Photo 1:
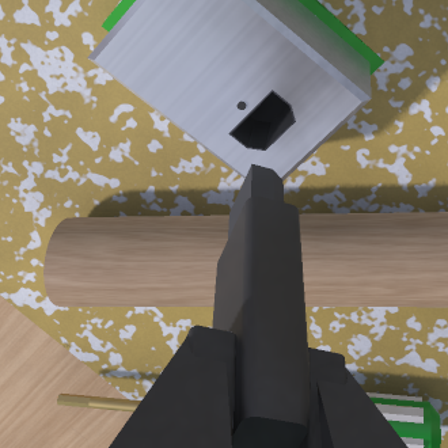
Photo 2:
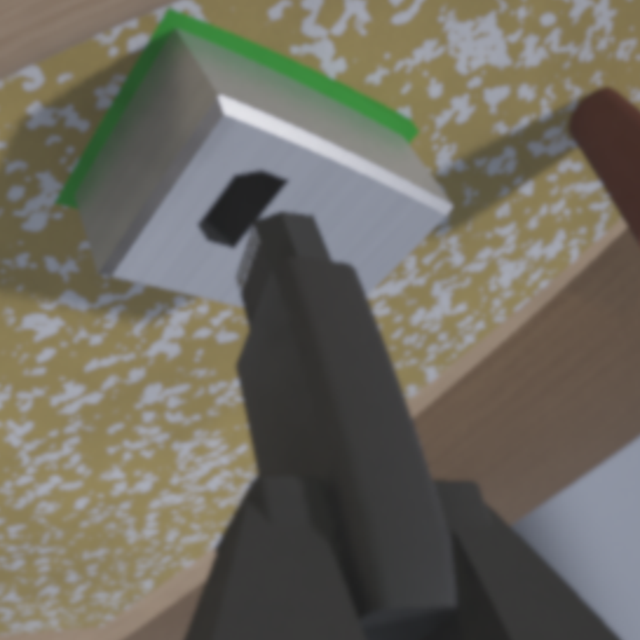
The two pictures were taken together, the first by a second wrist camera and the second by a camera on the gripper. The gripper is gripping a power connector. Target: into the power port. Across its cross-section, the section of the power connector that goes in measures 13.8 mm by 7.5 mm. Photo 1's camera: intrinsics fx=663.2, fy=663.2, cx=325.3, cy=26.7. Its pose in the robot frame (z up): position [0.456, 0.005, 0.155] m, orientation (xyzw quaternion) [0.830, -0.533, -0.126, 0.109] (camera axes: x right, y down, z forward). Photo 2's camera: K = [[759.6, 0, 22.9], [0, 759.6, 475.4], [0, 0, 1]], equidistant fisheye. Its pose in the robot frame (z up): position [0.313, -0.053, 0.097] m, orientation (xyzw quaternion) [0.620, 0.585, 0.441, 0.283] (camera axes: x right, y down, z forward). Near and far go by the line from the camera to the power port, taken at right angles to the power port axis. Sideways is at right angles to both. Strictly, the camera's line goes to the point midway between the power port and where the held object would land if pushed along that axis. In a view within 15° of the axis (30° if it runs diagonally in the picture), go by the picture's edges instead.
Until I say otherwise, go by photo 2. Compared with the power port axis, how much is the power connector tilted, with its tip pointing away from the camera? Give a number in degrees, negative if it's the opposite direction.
8

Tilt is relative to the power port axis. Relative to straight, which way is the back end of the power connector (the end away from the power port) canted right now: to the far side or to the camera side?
Camera side

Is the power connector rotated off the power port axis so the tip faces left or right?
Right

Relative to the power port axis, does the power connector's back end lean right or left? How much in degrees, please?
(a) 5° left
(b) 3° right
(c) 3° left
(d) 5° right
a

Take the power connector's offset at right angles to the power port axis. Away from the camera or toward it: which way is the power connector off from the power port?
toward

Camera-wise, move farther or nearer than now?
Farther

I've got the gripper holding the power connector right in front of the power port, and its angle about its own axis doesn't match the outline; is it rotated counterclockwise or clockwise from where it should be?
It's rotated 20° counterclockwise from where it should be.
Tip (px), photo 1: [257, 192]
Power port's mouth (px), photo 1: [265, 124]
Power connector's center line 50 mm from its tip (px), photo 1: [255, 437]
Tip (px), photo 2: [271, 251]
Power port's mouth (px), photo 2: [238, 207]
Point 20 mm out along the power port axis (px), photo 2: [286, 306]
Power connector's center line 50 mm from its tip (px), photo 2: [367, 617]
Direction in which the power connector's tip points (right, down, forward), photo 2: [0.00, -0.84, 0.54]
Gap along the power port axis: 16 mm
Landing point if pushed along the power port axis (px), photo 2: [231, 174]
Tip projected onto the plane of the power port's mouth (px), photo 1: [267, 150]
